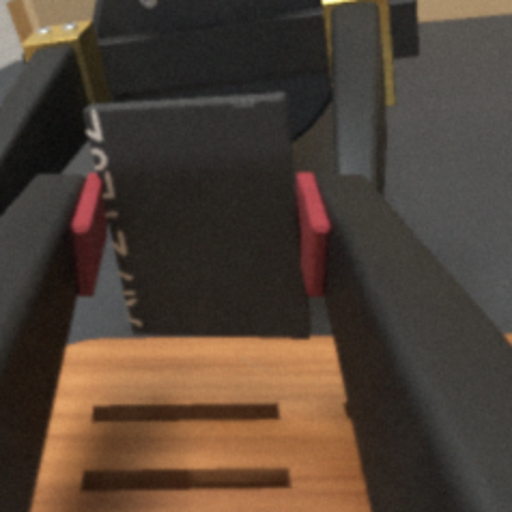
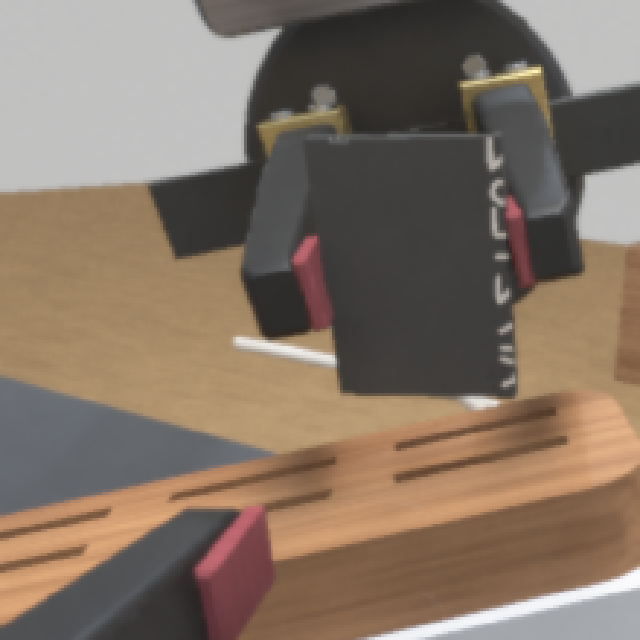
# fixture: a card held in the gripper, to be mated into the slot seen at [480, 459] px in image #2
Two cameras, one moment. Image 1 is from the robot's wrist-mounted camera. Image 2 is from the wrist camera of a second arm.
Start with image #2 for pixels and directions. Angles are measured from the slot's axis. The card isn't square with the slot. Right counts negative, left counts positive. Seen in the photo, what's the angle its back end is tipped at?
-9°
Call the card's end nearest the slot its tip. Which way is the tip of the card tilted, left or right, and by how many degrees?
Left, 9 degrees
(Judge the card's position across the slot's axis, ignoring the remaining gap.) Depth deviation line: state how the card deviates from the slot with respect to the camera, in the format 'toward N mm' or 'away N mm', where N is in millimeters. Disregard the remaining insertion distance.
toward 1.7 mm
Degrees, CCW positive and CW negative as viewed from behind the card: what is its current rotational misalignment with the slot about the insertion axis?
-17°
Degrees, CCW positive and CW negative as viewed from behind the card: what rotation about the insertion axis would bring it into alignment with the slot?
17°
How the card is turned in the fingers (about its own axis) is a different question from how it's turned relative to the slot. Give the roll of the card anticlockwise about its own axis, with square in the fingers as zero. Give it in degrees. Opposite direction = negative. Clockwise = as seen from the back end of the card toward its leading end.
-16
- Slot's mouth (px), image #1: (185, 412)
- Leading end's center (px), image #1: (220, 333)
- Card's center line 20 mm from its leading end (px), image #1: (197, 196)
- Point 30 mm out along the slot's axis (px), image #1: (183, 212)
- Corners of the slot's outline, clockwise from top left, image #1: (93, 405), (278, 402), (280, 419), (90, 422)
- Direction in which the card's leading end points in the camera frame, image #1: [0.15, 0.89, 0.42]
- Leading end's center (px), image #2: (429, 394)
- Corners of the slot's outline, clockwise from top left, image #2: (393, 474), (566, 435), (569, 443), (392, 484)
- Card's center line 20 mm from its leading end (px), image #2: (413, 239)
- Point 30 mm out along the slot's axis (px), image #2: (428, 244)
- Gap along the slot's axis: 11.5 mm
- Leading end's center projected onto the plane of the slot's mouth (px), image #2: (449, 471)
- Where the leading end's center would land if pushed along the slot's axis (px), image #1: (219, 403)
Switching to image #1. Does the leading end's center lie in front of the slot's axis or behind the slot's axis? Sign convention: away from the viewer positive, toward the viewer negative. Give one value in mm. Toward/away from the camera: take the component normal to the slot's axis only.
1.9
